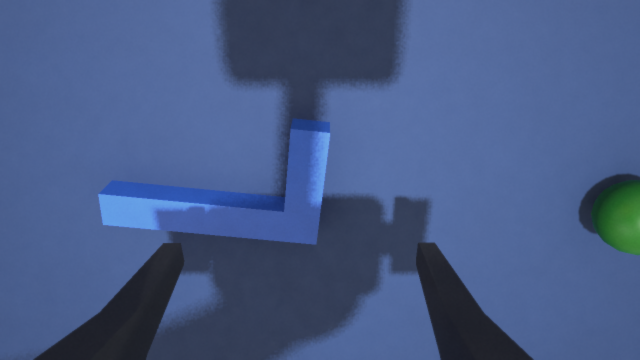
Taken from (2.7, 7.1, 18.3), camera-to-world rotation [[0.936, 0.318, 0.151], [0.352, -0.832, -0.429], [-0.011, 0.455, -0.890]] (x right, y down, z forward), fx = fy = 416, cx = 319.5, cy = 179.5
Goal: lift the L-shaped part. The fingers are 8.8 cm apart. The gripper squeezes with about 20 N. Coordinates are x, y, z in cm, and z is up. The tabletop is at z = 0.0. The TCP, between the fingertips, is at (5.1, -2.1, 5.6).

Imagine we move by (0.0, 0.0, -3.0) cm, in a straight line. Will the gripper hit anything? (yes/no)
no

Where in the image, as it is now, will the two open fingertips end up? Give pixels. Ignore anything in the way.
(203, 210) and (403, 210)

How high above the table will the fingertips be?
2.6 cm

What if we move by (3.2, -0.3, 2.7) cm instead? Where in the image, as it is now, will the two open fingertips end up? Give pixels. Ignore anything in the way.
(251, 336) and (516, 337)
